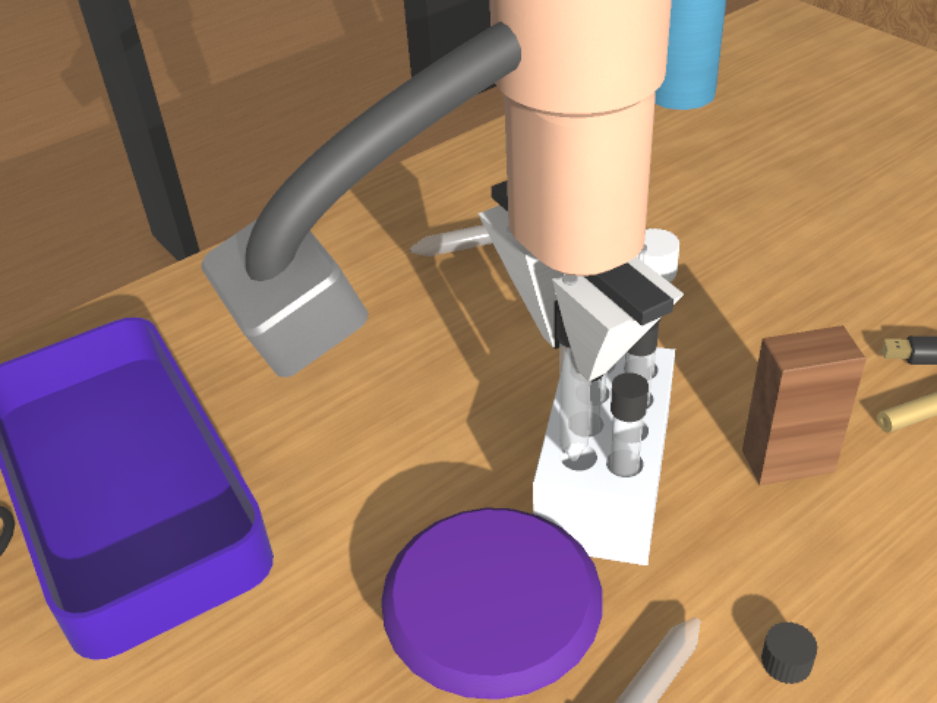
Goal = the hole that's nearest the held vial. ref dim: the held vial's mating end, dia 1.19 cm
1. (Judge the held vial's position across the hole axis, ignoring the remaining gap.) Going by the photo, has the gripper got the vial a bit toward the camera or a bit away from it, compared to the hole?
A bit toward the camera, 2.0 mm.
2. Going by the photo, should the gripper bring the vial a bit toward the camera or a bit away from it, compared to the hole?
A bit away from the camera, 2.0 mm.
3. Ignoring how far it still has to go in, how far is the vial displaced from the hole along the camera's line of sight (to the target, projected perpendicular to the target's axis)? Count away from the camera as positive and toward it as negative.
-2.0 mm
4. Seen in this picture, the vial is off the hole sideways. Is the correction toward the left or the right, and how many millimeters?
Toward the right, 2.1 mm
